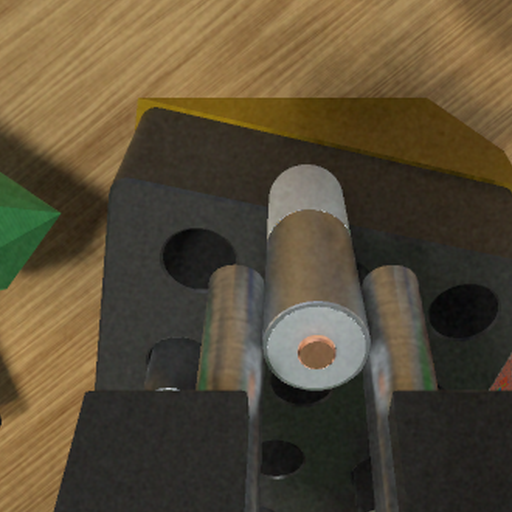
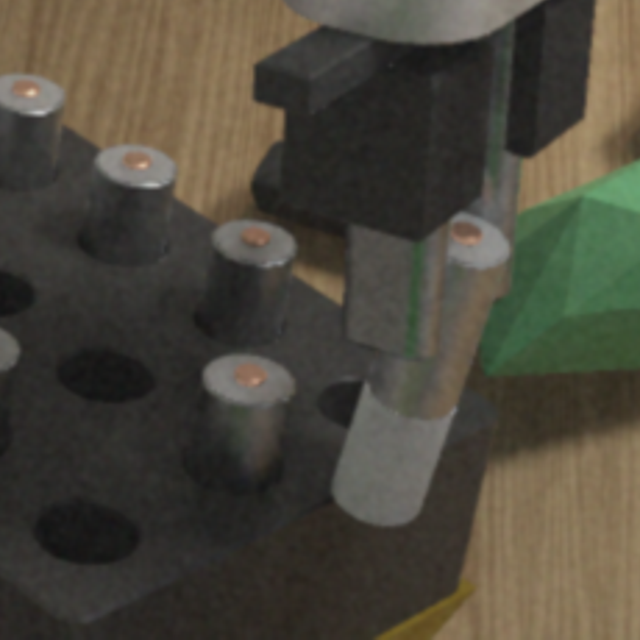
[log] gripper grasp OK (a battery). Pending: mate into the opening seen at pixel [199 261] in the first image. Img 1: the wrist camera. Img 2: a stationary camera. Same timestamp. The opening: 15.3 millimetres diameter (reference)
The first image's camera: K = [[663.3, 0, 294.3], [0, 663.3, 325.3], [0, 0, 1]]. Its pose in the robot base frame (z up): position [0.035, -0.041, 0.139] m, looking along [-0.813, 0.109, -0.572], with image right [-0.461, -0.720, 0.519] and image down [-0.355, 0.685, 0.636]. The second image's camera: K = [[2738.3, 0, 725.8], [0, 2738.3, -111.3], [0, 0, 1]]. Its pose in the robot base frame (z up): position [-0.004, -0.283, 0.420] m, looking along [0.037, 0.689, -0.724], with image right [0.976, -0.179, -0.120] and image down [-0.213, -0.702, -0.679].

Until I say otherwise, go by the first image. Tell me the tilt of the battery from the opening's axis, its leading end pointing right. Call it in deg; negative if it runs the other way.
0
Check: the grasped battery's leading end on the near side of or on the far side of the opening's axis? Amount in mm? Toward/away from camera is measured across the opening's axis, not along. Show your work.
The first image: leading end at (306, 199), opening at (199, 261)
The second image: leading end at (375, 496), opening at (363, 404)
Let g be the gap along the axis, d the offset away from the first image's camera, and s the offset to the right in the first image
s ≈ 20.2 mm
In the first image it looks -15.8 mm out along the axis: 0.57 g + 0.81 d - 0.1 s = -15.8
In the second image it looks -13.6 mm out along the axis: 0.84 g + 0.28 d - 0.47 s = -13.6
Solving: g = 1.0 mm, d = -17.7 mm
So: 17.7 mm to the near side
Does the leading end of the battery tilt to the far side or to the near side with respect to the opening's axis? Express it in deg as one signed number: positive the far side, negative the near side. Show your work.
If it were straight, the battery would be seen about 29° from end-on
It's seen about 23° from end-on
Its tail end leans 29 - 23 = 6° to the near side, so its leading end points to the far side
So: 6
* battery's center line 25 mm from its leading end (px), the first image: (310, 259)
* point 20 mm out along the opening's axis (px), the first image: (187, 322)
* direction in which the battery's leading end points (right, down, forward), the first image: [-0.01, -0.55, 0.83]
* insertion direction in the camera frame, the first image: [0.00, -0.64, 0.77]
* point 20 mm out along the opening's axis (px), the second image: (385, 300)
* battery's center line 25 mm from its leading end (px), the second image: (419, 369)
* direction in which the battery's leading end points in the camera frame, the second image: [-0.32, 0.86, 0.39]
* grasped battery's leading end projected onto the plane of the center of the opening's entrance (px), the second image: (374, 501)
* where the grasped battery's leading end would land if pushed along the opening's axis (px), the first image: (305, 197)
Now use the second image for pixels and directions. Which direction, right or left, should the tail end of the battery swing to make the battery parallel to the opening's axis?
left
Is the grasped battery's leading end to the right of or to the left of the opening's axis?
right
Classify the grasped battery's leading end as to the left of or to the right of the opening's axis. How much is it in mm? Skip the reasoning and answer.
5.0 mm right
